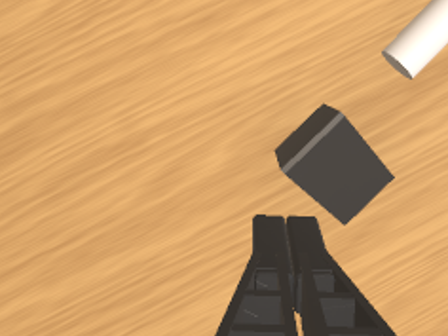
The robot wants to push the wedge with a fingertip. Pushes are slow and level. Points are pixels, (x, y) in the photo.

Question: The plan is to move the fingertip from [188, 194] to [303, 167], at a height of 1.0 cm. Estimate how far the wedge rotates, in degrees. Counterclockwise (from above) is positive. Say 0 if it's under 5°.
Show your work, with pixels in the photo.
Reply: In the photo, it goes mostly right.
The center of mass is at [328, 158].
The push's line passes through the center of mass.
Pushing right, through the center of mass, slides it with almost no turn.
Answer: 0
